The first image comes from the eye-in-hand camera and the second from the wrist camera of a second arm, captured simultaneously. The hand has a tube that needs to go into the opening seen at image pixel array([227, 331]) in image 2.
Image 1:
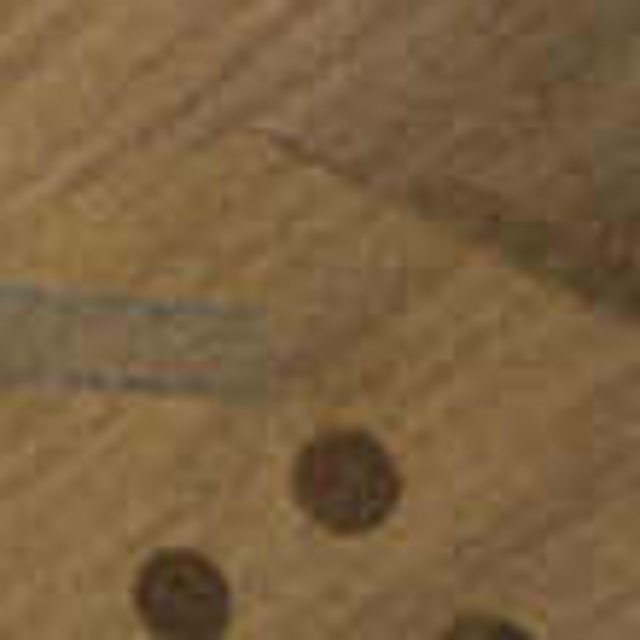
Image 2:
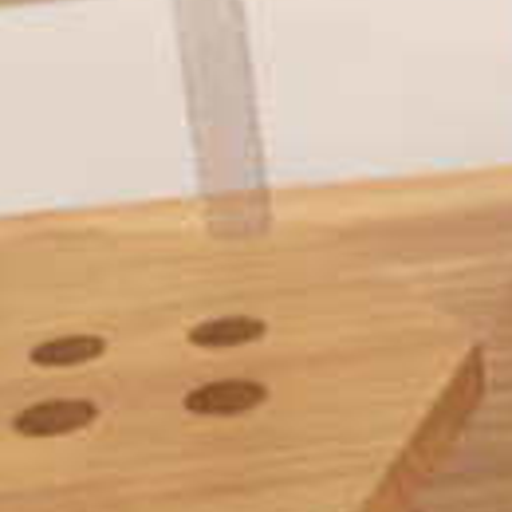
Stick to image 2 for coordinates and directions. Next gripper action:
Swing the tube's tail end 3 degrees further from the camera, pivoting on its tip. Shift the tube 2.9 mm to the left and 10.1 mm nearer to the camera. Then slide it straight in.
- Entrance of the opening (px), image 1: (345, 481)
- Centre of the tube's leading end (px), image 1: (231, 354)
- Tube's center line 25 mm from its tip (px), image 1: (53, 338)
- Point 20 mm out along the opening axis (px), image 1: (201, 464)
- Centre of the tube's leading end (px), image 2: (239, 229)
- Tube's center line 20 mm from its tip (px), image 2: (216, 62)
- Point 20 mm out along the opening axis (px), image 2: (203, 160)
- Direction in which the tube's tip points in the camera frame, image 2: [0.09, 0.91, 0.41]
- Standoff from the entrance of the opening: 8.1 mm
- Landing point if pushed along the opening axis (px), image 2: (248, 295)
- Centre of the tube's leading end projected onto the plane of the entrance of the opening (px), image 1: (288, 362)
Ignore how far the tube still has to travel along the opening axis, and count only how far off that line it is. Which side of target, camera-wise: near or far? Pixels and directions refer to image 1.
Far.
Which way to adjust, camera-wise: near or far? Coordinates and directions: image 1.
Near.
